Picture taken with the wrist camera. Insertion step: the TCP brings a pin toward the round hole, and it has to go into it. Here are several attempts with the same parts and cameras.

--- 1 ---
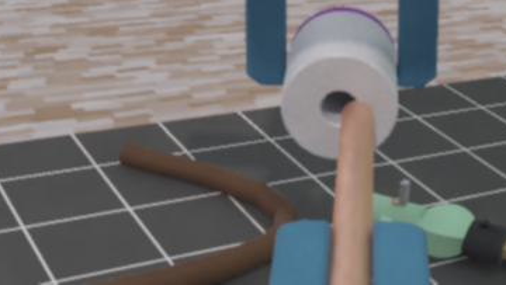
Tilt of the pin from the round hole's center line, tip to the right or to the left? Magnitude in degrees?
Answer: 0°
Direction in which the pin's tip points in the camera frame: [0.01, -0.26, 0.97]
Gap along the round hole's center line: 0.4 mm

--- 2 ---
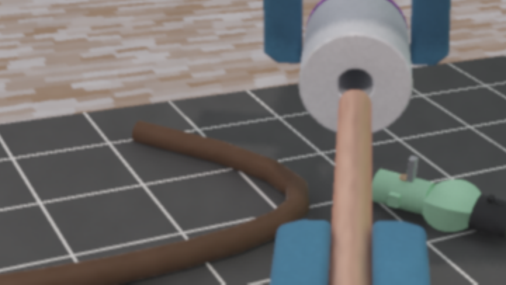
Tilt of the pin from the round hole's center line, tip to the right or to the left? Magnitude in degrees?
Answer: 0°
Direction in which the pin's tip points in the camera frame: [0.00, -0.31, 0.95]
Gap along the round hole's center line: 7.0 mm

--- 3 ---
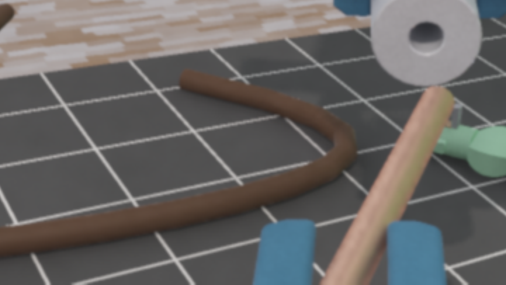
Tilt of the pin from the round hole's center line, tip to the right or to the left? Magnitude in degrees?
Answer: 17° right
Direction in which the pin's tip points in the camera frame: [0.30, -0.34, 0.89]
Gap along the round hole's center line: 16.8 mm
